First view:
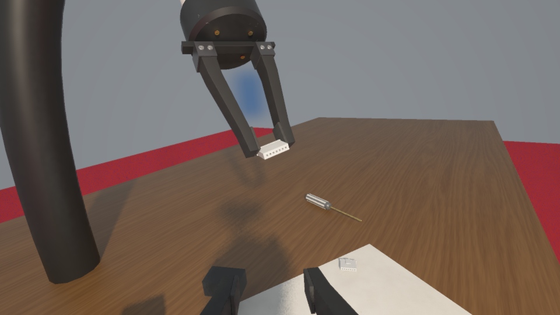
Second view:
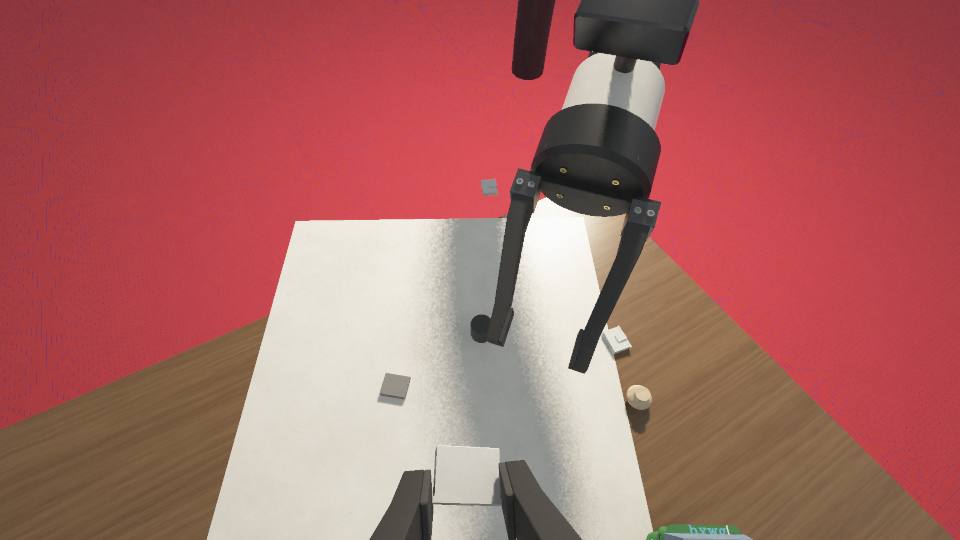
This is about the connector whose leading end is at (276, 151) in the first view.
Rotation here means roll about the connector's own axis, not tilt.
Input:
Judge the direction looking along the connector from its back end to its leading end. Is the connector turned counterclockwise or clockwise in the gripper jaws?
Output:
Clockwise
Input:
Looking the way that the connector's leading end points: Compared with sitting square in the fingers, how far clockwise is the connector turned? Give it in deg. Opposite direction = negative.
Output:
+11
